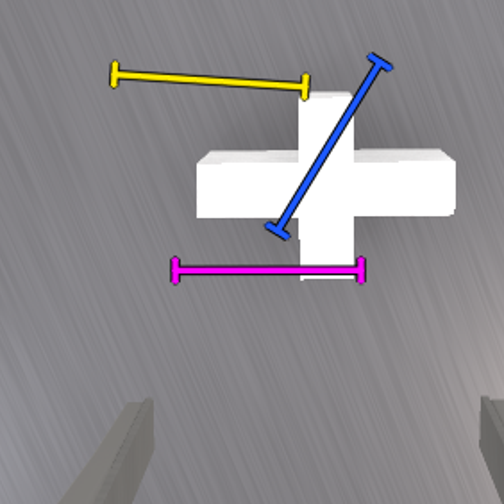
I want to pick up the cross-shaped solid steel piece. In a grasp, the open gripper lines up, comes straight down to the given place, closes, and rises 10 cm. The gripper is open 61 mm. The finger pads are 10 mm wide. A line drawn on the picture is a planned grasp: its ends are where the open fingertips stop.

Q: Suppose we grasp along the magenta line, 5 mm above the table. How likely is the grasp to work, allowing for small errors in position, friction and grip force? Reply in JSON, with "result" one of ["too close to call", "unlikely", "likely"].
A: {"result": "unlikely"}
